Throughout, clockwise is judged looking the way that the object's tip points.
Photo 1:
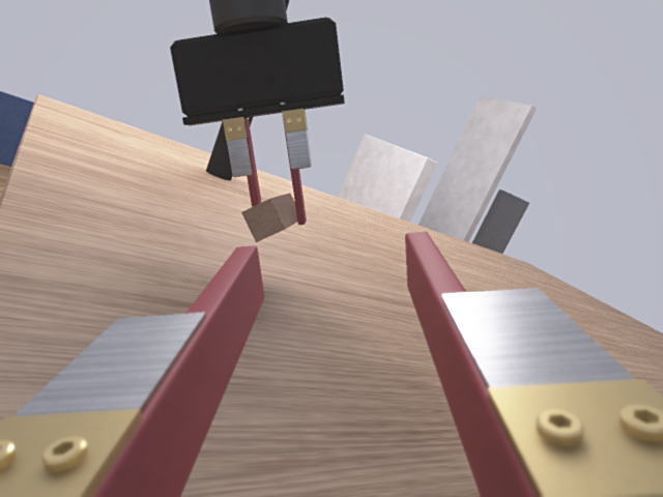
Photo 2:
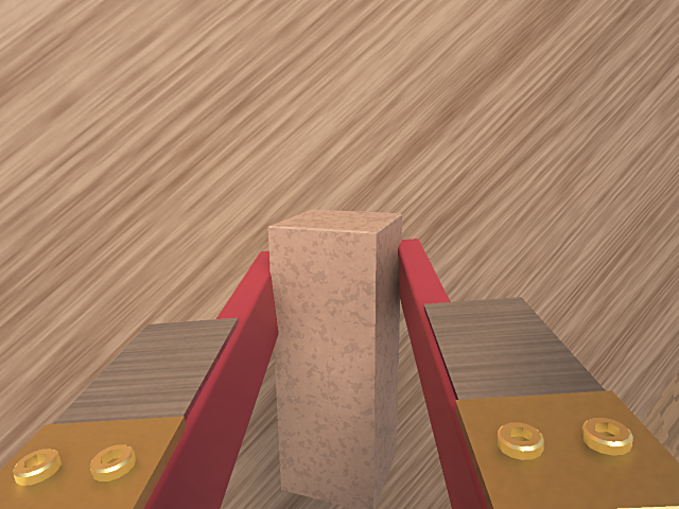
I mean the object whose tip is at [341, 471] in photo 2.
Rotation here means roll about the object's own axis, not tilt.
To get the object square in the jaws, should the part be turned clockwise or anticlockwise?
anticlockwise
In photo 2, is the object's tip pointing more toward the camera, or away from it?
away
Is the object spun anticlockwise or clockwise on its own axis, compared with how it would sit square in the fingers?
clockwise
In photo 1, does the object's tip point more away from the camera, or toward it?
toward
